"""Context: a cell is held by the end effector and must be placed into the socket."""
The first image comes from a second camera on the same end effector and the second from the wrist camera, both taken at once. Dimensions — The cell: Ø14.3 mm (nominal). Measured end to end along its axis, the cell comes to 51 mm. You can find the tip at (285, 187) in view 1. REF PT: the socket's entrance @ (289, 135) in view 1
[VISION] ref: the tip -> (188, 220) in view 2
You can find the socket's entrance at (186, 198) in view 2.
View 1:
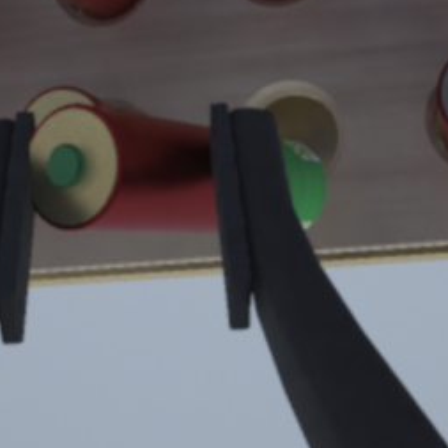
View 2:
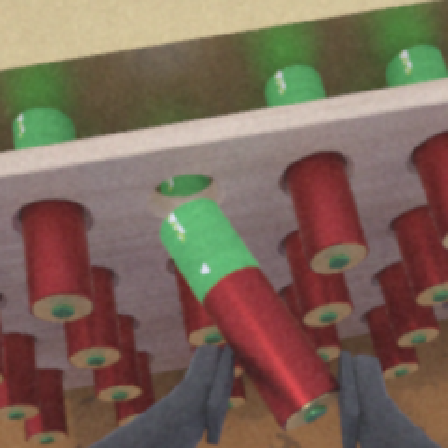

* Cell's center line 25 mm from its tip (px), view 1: (194, 178)
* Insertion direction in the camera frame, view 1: [0.20, 0.19, 0.96]
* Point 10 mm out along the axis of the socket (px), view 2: (193, 235)
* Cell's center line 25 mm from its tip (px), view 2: (247, 310)
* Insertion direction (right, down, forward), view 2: [-0.19, -0.92, 0.35]
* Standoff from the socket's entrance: 12.2 mm
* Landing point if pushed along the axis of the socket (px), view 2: (179, 174)
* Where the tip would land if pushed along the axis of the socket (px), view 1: (296, 194)
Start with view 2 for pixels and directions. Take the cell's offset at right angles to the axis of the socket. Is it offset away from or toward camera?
Toward
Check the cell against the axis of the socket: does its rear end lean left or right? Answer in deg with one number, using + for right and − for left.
20.0
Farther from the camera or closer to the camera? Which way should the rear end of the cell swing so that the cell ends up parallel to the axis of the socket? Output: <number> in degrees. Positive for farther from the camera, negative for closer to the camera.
1.0
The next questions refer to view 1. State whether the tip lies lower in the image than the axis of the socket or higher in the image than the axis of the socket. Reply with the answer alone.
Lower
